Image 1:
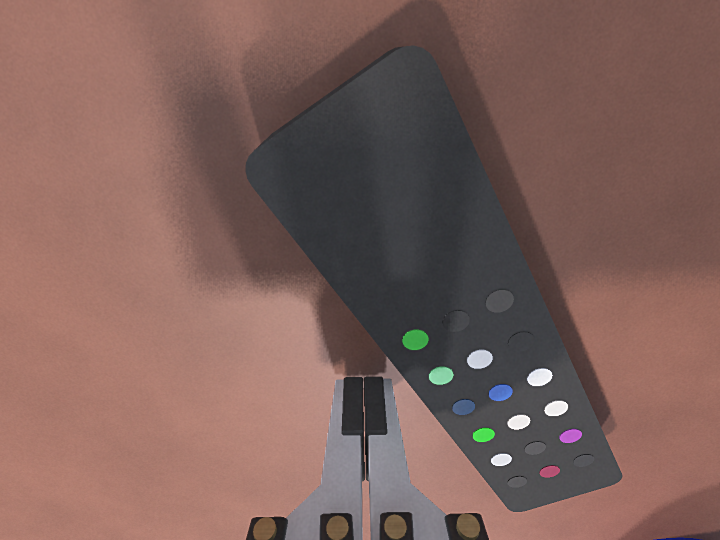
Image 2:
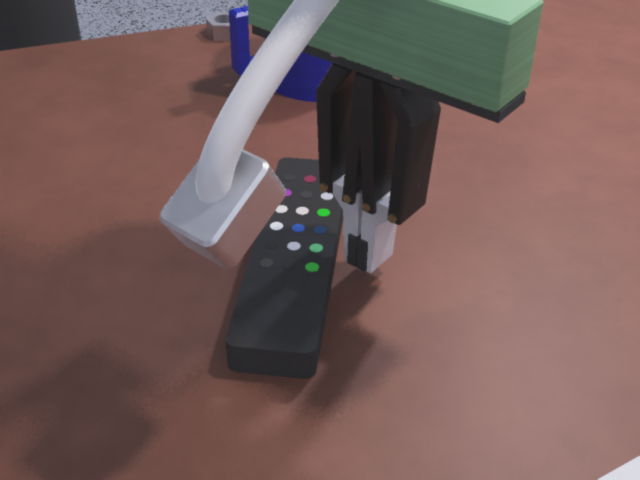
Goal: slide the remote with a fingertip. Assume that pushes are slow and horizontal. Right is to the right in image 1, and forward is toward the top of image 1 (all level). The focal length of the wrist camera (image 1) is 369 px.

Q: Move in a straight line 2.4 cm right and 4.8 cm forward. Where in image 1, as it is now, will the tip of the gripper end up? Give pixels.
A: (457, 276)

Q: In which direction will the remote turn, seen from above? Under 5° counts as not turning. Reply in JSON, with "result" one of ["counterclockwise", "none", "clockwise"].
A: {"result": "clockwise"}
